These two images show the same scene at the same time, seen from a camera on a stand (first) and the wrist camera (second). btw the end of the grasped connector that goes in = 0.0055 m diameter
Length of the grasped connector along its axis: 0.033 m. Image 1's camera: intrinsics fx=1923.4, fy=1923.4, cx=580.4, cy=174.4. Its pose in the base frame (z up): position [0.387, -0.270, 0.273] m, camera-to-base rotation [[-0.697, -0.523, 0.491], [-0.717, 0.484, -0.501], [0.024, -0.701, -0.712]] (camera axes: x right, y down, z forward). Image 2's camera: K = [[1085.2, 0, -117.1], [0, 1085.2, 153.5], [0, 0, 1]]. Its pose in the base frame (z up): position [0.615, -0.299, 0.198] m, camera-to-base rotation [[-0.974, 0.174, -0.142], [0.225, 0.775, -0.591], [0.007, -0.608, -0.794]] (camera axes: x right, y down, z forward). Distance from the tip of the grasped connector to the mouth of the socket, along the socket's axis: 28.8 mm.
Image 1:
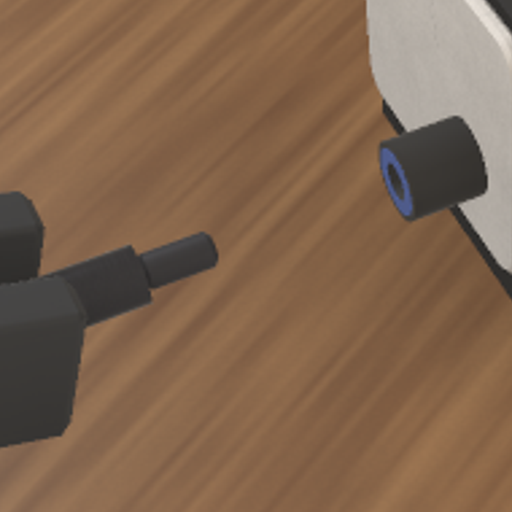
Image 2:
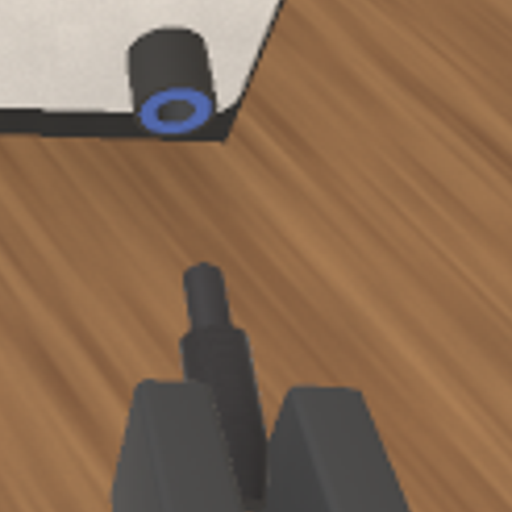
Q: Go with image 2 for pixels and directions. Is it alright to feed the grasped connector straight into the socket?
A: Yes. It's lined up and straight, so guide it straight in.

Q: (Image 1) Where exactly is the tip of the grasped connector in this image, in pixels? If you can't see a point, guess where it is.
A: (213, 247)

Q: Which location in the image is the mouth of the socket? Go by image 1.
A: (396, 181)

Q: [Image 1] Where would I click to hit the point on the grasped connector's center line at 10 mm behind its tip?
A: (146, 271)

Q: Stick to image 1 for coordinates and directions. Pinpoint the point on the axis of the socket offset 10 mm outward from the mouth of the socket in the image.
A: (334, 204)

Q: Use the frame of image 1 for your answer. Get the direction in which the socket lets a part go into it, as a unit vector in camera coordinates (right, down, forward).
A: [0.87, -0.33, 0.35]

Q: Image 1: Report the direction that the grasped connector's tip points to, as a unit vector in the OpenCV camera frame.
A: [0.87, -0.33, 0.36]

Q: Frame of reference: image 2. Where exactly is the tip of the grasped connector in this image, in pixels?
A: (201, 270)

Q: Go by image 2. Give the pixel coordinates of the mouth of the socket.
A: (175, 111)

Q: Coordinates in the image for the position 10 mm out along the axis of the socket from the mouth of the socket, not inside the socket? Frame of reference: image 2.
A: (183, 163)

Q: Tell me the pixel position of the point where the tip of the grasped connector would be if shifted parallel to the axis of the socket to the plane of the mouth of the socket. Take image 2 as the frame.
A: (175, 110)

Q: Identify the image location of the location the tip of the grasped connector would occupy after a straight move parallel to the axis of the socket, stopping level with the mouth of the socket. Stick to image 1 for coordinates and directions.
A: (396, 180)

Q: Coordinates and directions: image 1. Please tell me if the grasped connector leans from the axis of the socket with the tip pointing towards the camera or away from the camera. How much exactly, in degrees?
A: 0.2° away

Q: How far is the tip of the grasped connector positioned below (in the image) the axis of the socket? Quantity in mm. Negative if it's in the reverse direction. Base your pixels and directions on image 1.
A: -0.1
